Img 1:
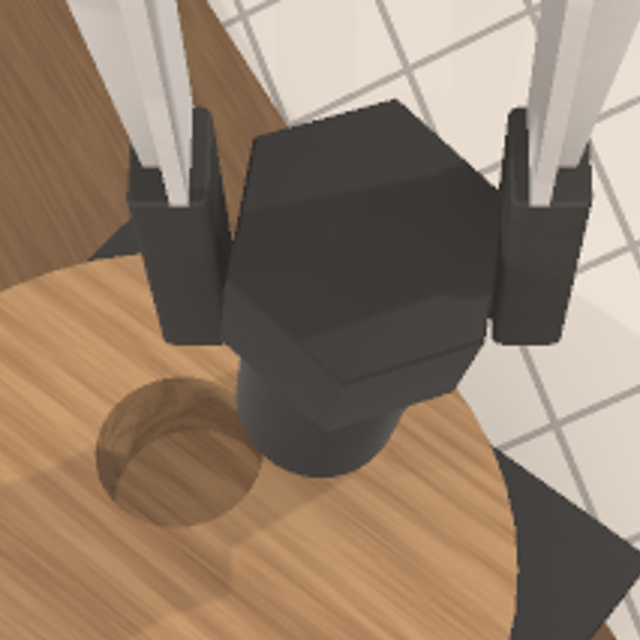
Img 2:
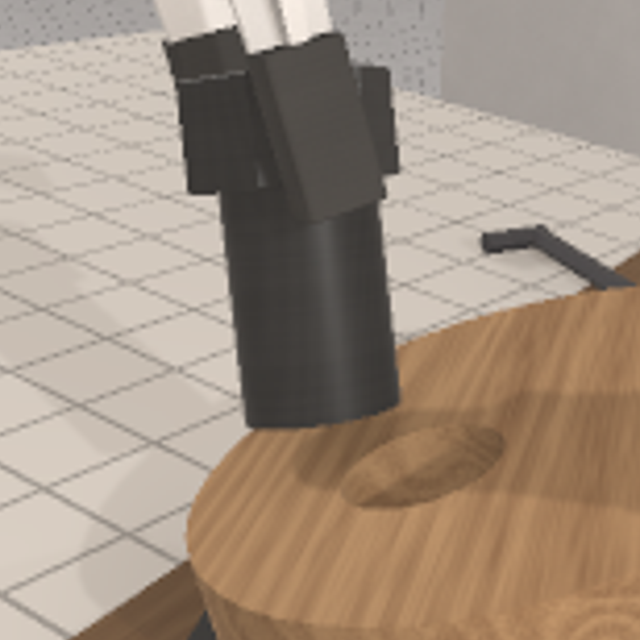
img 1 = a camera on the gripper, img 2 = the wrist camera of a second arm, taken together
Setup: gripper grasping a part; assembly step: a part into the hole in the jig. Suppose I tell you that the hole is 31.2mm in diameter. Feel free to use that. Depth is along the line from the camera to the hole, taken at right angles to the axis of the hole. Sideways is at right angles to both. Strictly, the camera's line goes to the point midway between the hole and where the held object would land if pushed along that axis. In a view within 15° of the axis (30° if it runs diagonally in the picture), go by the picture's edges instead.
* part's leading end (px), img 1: x=318, y=397
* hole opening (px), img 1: x=179, y=450
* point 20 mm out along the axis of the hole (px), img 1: x=163, y=393
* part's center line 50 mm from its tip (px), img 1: x=353, y=289
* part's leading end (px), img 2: x=324, y=412
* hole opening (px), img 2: x=423, y=464
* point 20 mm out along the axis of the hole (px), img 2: x=396, y=369
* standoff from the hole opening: 7.2 mm
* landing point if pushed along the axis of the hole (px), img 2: x=334, y=444
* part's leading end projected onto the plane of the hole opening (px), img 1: x=319, y=417

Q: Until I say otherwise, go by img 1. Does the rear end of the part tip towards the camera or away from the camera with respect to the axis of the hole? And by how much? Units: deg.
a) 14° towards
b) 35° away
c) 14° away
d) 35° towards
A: a

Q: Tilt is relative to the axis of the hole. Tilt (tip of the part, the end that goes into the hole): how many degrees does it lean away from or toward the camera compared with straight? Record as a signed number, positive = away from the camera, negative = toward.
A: 14°

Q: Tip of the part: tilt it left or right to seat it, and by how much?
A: Right by 6°

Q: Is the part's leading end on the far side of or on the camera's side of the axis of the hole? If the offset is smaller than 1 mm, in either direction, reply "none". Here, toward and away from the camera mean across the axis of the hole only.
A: far side
